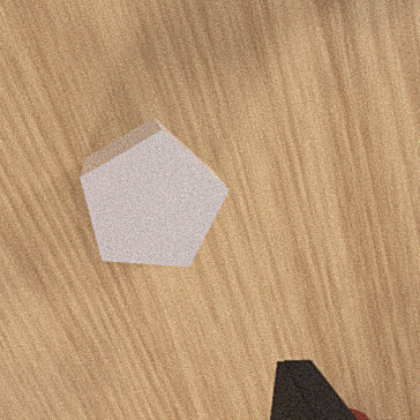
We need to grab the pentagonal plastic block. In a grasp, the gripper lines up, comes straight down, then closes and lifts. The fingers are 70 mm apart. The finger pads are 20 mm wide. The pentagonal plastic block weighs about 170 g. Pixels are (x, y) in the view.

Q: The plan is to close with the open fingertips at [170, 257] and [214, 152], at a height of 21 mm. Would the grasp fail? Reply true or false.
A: false
